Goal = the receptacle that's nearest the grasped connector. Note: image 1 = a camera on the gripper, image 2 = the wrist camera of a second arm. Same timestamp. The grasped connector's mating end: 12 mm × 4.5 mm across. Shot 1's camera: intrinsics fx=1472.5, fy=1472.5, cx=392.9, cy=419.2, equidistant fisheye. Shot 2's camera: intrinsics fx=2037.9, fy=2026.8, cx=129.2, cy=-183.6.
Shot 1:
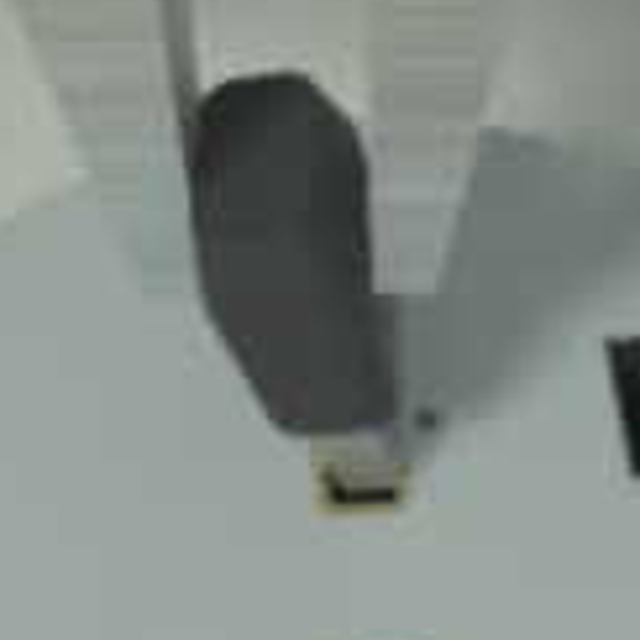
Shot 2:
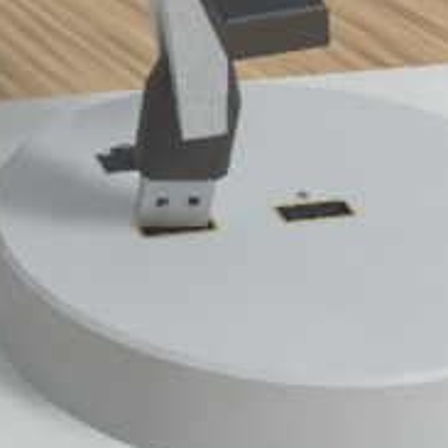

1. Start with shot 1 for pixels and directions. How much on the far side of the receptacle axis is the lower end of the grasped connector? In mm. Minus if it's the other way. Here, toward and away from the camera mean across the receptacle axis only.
0.7
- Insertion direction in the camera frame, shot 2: [-0.06, 0.95, 0.30]
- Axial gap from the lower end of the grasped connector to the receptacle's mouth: 0.8 mm
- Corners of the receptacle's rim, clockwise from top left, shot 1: [312, 356], [380, 351], [400, 502], [329, 508]
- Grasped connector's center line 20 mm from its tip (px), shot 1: [308, 276]
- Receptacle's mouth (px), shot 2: [176, 225]
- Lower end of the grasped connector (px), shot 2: [171, 218]
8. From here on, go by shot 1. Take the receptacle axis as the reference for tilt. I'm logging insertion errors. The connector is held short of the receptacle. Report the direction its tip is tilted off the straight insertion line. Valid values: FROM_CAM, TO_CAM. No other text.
FROM_CAM
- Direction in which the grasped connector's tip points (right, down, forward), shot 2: [-0.12, 0.85, 0.51]
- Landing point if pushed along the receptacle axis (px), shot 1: [371, 420]
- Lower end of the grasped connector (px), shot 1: [371, 416]
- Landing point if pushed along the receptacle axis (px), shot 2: [170, 222]
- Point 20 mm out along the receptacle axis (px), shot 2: [183, 116]
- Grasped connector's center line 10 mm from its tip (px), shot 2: [179, 172]
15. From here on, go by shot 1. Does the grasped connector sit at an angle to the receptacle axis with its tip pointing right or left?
Right
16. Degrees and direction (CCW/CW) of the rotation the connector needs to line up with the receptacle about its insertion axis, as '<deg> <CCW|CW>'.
7 CCW
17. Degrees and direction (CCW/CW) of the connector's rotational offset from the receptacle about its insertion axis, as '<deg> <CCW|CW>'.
7 CW
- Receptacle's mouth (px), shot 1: [355, 427]
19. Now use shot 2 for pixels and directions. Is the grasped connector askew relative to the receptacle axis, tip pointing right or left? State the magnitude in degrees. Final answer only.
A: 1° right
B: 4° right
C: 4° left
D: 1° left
C
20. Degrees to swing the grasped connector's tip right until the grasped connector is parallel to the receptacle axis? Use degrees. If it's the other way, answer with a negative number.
4
